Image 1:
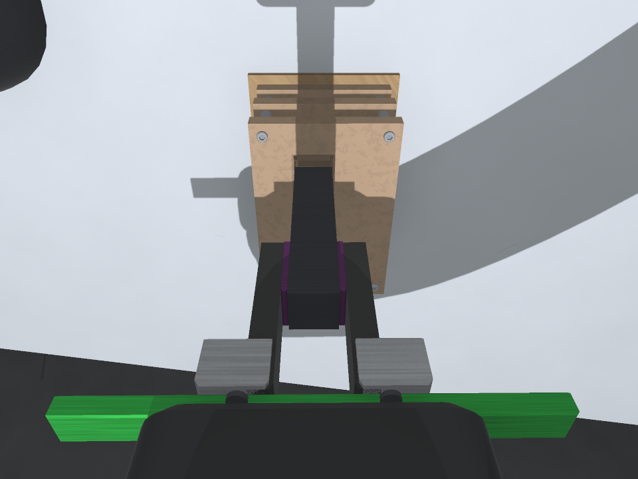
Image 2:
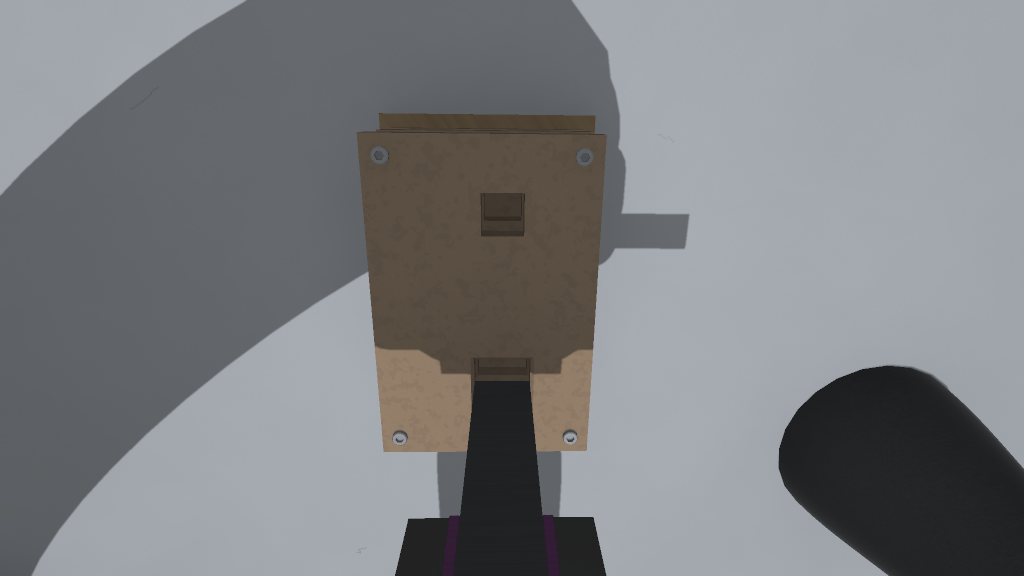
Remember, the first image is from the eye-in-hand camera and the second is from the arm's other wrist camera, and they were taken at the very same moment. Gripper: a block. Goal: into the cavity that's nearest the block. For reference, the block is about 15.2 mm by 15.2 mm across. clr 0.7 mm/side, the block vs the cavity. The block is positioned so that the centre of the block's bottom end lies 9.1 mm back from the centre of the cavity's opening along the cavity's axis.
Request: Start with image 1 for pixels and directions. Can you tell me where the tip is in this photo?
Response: (313, 182)
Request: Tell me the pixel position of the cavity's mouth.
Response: (313, 173)
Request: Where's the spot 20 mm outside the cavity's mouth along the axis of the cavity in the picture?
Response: (313, 199)
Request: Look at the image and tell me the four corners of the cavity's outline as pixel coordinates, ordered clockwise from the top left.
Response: (293, 156), (332, 156), (332, 190), (294, 190)
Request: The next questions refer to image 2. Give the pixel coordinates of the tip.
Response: (502, 405)
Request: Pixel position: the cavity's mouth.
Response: (502, 385)
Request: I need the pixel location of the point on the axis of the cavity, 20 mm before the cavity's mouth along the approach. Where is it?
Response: (502, 424)
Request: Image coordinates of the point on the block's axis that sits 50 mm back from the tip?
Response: (501, 549)
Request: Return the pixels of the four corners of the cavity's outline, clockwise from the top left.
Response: (473, 360), (530, 360), (529, 409), (474, 410)
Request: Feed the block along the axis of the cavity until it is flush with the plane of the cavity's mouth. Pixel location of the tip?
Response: (502, 388)
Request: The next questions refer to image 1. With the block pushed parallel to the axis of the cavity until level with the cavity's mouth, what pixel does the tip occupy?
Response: (313, 172)
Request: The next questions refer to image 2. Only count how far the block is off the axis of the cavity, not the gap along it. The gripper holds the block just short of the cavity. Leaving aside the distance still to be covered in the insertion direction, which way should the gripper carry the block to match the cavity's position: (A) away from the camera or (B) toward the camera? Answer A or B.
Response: B
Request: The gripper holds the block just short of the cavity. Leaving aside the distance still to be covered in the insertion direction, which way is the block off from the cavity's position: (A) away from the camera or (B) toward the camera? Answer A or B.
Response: A
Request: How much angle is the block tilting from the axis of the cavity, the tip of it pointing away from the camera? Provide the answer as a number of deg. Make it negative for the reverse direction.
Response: 0
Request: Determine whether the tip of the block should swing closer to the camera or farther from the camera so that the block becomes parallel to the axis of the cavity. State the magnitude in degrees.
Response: 0°
